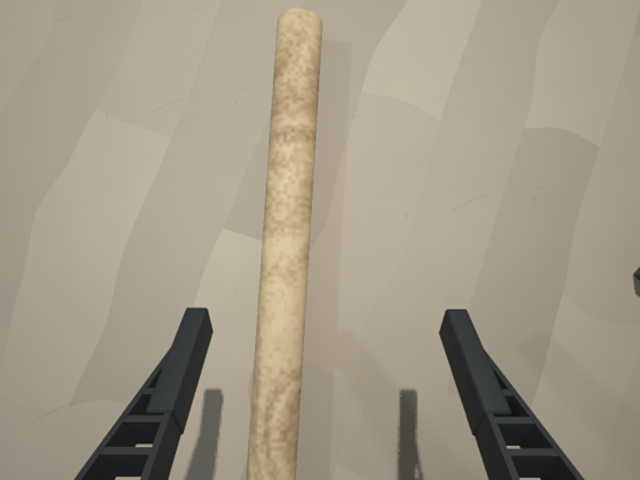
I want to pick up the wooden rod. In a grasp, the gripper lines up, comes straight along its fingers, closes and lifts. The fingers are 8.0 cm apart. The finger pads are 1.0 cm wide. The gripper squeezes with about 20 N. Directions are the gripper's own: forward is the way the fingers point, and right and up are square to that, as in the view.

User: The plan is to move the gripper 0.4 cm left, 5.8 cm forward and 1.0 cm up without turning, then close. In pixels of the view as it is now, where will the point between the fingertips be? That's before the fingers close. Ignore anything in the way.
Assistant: (315, 207)

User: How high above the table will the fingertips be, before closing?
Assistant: 1.3 cm

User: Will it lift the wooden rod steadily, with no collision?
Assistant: Yes

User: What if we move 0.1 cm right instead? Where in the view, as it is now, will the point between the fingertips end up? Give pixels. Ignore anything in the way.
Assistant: (328, 320)

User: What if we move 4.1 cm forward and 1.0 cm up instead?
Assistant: (325, 230)
